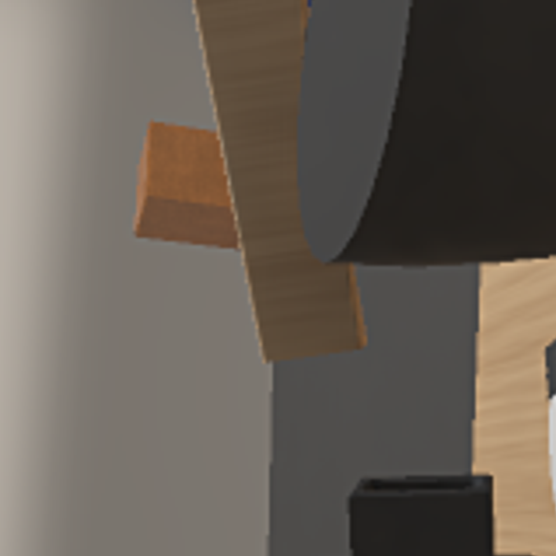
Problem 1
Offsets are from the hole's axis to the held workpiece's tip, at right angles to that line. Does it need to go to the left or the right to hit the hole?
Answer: right
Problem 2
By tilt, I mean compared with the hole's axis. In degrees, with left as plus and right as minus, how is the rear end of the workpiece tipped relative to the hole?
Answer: +7°
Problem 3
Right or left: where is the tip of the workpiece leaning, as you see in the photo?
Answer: right
